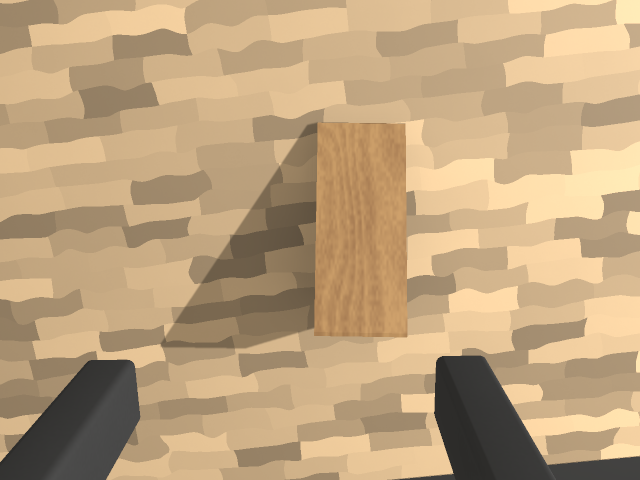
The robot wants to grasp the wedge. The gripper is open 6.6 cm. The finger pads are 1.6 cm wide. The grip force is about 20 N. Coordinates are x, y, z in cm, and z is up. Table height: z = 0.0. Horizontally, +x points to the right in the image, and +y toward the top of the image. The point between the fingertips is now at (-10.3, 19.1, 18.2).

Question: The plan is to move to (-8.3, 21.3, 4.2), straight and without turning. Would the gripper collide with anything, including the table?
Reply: No.

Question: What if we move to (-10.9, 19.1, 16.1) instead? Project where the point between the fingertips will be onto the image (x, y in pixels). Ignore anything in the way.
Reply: (267, 346)

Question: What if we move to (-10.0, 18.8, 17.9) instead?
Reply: (300, 391)
